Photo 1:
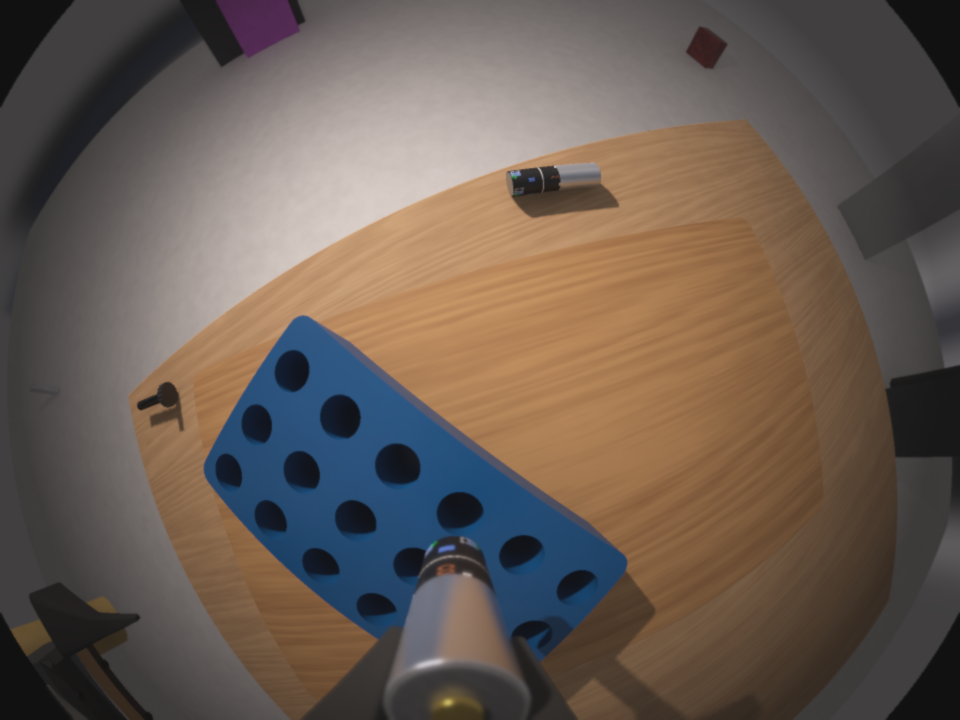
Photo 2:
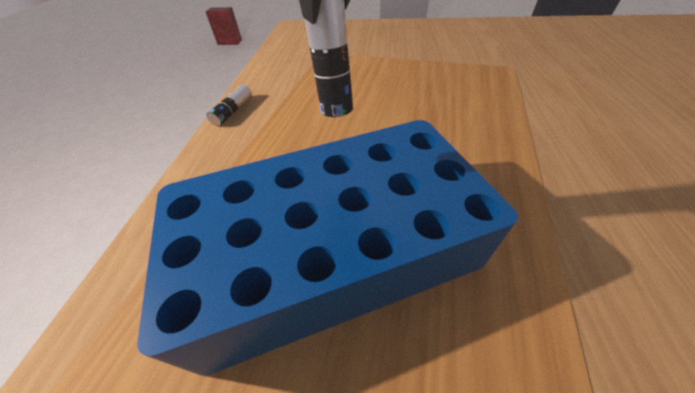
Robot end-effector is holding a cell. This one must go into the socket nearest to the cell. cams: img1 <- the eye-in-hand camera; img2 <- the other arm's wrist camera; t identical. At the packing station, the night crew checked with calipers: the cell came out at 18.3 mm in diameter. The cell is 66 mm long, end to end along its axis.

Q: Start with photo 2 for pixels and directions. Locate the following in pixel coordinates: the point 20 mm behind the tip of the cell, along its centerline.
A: [332, 72]

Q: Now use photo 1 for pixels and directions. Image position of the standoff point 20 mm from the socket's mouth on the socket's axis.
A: [457, 529]

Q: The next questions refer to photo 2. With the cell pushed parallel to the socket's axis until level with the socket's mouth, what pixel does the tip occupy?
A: [341, 166]

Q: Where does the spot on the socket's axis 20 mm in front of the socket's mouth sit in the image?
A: [335, 140]

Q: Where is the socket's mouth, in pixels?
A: [337, 164]

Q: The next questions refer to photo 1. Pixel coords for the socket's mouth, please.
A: [460, 514]

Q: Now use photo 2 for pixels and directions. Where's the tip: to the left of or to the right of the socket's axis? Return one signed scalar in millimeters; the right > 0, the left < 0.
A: 2.8

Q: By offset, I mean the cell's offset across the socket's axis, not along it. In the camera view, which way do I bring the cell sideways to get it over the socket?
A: To the left

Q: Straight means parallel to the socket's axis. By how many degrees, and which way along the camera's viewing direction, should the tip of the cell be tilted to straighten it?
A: 7° away from the camera

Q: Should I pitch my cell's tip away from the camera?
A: Yes.

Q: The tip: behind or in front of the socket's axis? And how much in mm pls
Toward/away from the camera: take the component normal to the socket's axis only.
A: 1.9 mm in front

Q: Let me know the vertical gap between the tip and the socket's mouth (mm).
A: 42.3

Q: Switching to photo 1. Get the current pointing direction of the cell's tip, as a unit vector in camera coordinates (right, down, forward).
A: [-0.07, 0.27, 0.96]

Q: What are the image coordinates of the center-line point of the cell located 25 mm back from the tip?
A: [454, 596]

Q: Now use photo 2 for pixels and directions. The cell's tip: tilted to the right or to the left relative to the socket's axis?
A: right

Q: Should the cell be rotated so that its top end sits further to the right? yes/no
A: yes

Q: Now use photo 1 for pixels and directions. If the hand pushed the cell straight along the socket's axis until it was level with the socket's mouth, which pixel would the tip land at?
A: [460, 521]

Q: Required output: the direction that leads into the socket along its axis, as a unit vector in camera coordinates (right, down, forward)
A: [-0.01, 0.16, 0.99]

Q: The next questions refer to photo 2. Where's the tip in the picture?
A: [337, 110]

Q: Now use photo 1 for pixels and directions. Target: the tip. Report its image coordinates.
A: [454, 563]

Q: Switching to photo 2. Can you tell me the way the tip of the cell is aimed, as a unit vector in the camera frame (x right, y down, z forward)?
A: [0.10, 0.73, 0.67]

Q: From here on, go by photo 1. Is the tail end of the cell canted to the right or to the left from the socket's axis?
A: right

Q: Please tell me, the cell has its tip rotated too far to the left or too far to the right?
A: Too far to the left.
